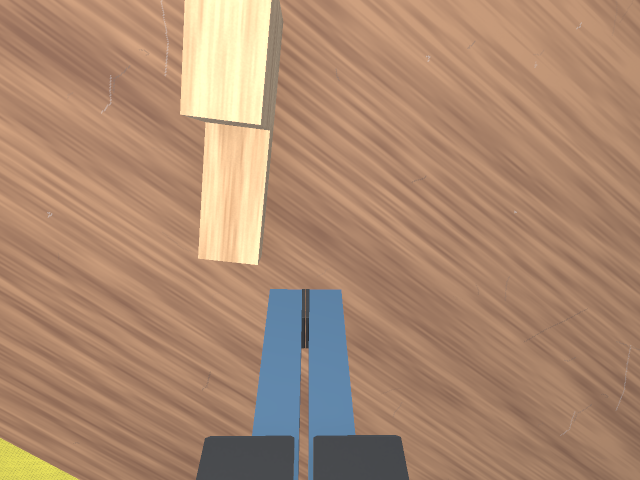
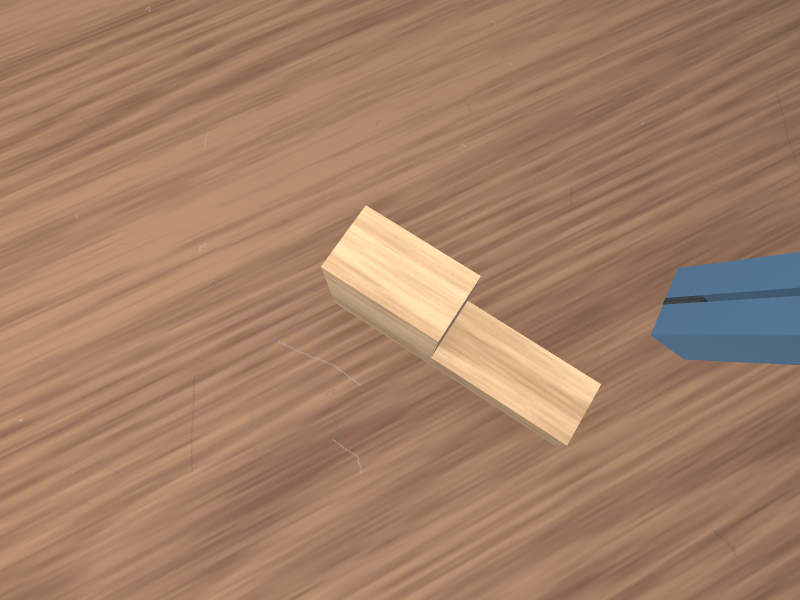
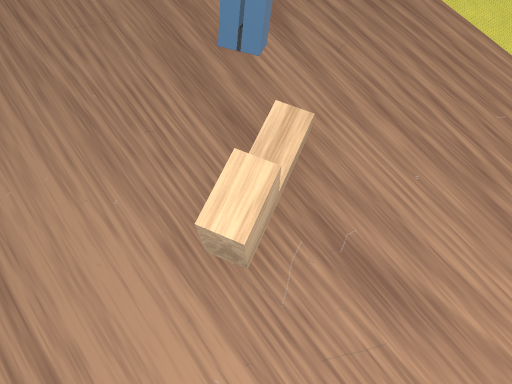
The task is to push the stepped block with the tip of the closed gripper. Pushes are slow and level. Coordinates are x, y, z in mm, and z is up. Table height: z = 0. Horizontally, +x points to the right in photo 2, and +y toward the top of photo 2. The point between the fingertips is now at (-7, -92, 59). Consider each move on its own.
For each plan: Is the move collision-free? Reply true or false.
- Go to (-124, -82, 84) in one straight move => true
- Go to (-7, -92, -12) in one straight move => false
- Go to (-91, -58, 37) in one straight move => false
